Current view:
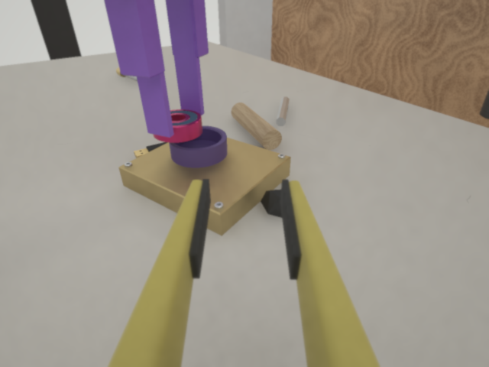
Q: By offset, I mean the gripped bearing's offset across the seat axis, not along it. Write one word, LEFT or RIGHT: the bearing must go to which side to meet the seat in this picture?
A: RIGHT

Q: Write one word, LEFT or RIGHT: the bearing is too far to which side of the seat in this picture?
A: LEFT

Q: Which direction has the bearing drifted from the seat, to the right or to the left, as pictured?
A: It has drifted to the left.

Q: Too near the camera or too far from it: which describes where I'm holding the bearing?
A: Too near the camera.

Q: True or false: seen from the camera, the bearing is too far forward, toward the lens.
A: True
